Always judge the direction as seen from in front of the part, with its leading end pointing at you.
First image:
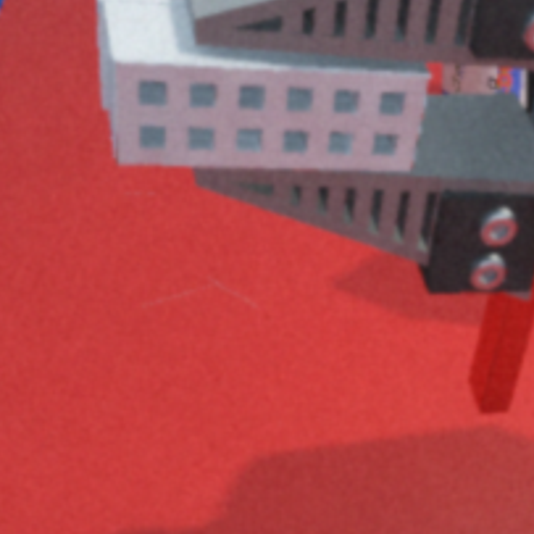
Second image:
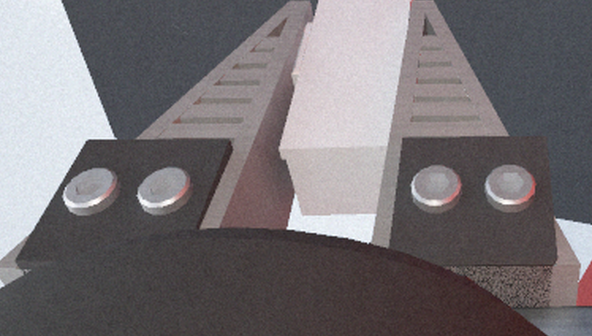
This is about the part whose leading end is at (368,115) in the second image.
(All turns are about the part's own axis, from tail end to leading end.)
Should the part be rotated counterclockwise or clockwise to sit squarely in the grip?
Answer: Counterclockwise
